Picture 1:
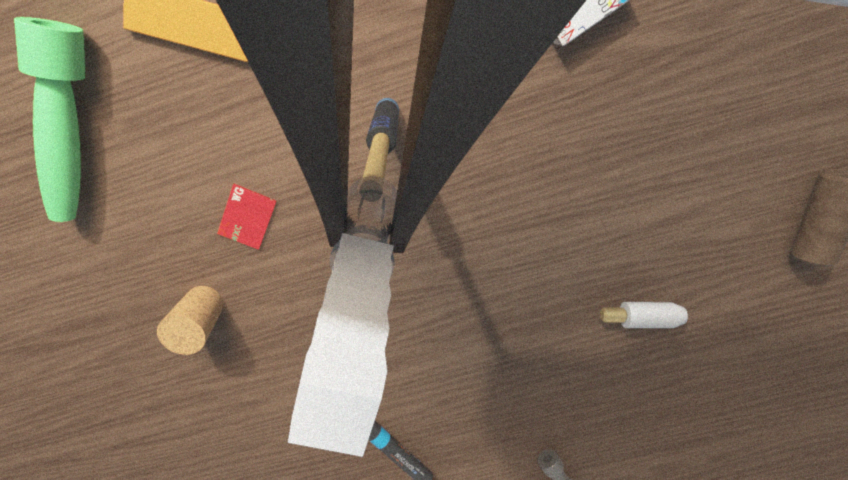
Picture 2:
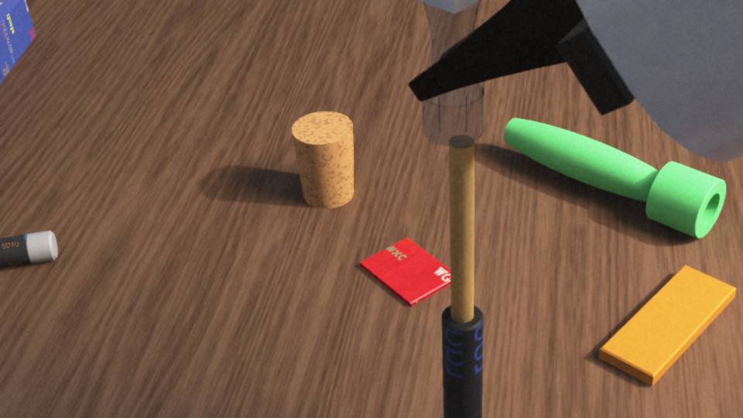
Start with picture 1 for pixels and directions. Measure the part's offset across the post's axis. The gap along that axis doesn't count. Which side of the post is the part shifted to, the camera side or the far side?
The far side, 1.8 mm.
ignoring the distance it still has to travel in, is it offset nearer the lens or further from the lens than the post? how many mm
further from the lens, 1.8 mm
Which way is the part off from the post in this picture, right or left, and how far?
Right, 1.1 mm
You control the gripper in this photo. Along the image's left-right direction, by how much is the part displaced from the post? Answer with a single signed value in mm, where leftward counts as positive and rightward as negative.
-1.1 mm
